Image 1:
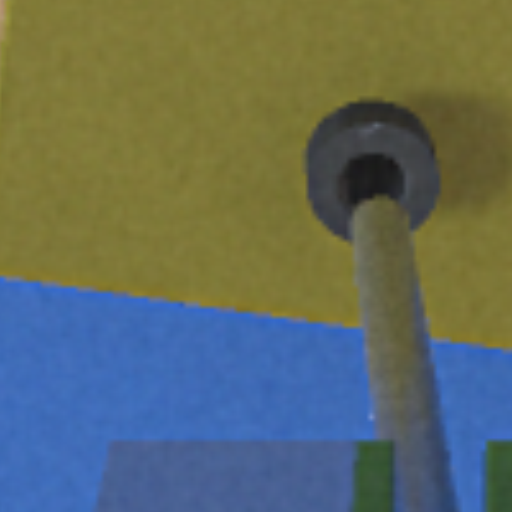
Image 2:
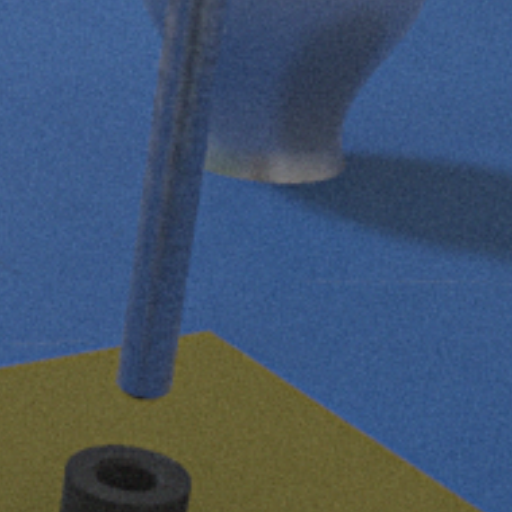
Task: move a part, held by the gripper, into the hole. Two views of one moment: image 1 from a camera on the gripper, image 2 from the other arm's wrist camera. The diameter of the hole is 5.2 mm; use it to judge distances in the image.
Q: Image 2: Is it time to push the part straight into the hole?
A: Yes. It's lined up and straight, so guide it straight in.
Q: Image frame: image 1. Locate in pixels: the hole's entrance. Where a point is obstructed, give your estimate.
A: (373, 185)
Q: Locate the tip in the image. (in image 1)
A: (379, 221)
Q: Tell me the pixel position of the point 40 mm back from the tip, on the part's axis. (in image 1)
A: (419, 499)
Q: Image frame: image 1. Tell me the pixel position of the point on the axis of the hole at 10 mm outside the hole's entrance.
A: (381, 238)
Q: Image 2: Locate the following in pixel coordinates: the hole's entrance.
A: (128, 474)
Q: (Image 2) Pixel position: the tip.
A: (142, 391)
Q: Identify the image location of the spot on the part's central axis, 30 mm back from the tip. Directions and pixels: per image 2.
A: (194, 26)
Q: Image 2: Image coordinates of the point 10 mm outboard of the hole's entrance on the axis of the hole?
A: (143, 364)
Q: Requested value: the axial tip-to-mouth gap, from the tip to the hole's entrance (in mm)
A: 7.5 mm
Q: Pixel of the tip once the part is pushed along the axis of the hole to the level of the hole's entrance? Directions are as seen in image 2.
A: (131, 473)
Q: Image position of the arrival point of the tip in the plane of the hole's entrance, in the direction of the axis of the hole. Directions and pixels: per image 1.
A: (373, 181)
